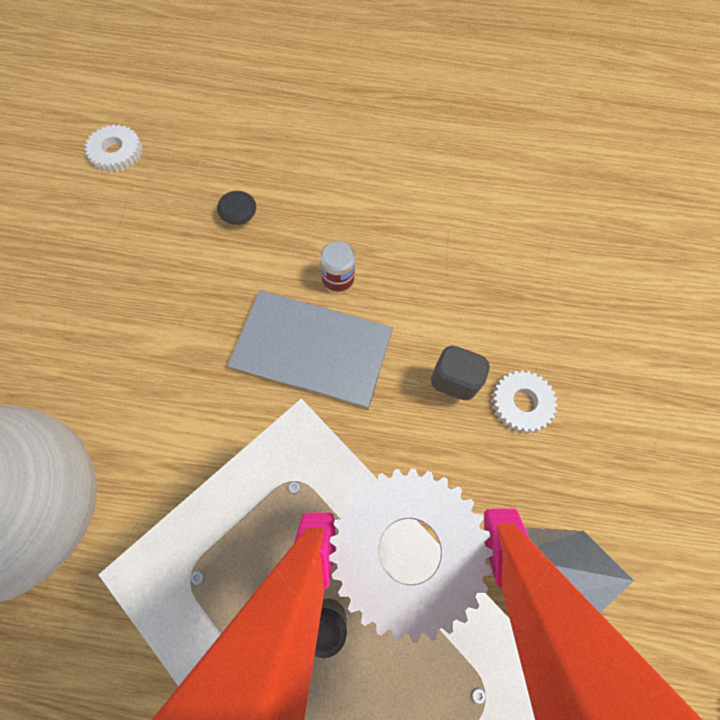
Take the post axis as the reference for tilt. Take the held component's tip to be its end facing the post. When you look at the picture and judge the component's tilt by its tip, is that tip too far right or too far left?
The tip is too far right.
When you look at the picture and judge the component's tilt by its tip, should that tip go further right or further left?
The tip should go further left.
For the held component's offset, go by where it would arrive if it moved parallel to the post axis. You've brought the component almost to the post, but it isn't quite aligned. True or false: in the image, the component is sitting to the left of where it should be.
False
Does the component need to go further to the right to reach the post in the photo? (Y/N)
N
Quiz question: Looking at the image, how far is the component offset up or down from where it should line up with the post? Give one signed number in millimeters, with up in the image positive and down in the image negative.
+23.0 mm
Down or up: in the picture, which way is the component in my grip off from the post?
up
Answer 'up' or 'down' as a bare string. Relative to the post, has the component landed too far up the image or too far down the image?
up
